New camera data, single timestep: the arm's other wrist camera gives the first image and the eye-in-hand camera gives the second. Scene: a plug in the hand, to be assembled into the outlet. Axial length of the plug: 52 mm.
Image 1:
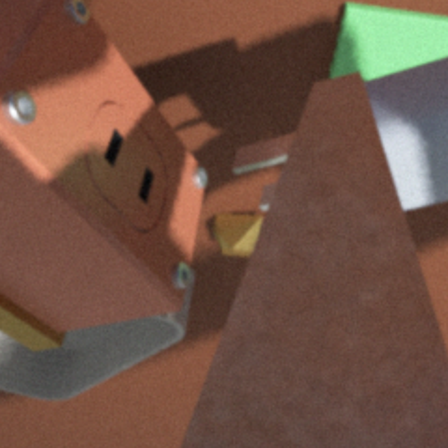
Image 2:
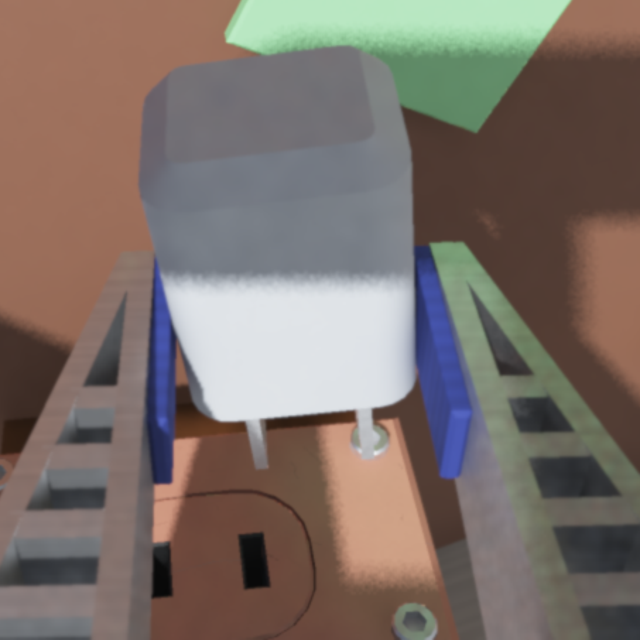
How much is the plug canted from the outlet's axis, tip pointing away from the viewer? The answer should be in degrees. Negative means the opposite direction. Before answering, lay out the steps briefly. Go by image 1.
If it were straight, the plug would be seen about 70° from end-on
It's seen about 64° from end-on
Its rear end leans 70 - 64 = 6° toward the viewer, so its tip points away from the viewer
Answer: 6
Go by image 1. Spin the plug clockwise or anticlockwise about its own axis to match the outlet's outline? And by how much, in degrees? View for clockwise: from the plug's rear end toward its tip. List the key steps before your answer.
Across its tip, its midline runs from (233, 159) to (263, 200)
Matched to the outlet, that would run from (233, 161) to (263, 198)
So it's rolled about 4° clockwise
Answer: 4° anticlockwise
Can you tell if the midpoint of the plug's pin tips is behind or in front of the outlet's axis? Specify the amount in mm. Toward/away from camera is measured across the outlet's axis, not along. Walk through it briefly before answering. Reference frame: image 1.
Image 1: tip at (248, 180), outlet at (130, 166)
Image 2: tip at (312, 443), outlet at (206, 564)
Let g be the gap along the axis, d the offset away from image 1's camera, and s the offset downward in image 1
s ≈ 8.6 mm
In image 1 it looks 23.4 mm out along the axis: 0.85 g + 0.52 d - 0.02 s = 23.4
In image 2 it looks 14.3 mm across the axis (right is positive): 0.72 d + 0.7 s = 14.3
Solving: g = 20.7 mm, d = 11.5 mm
Answer: 11.5 mm behind
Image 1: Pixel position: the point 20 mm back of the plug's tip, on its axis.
(331, 158)
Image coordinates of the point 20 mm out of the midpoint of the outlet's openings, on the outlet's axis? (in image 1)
(218, 146)
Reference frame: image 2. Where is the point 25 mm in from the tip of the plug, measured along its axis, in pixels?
(294, 306)
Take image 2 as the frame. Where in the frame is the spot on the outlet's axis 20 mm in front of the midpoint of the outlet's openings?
(197, 471)
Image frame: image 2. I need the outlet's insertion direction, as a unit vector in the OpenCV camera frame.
[0.05, 0.77, 0.64]
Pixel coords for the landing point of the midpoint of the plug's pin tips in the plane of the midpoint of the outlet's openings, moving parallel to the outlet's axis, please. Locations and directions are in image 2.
(311, 540)
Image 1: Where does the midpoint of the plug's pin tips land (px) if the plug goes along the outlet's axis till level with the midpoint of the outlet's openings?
(166, 198)
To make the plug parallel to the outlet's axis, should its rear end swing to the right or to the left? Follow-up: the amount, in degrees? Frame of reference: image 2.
5° right
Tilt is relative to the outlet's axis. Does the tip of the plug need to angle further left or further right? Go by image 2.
Further left
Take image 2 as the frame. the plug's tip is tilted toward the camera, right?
no
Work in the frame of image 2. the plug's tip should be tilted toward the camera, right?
yes
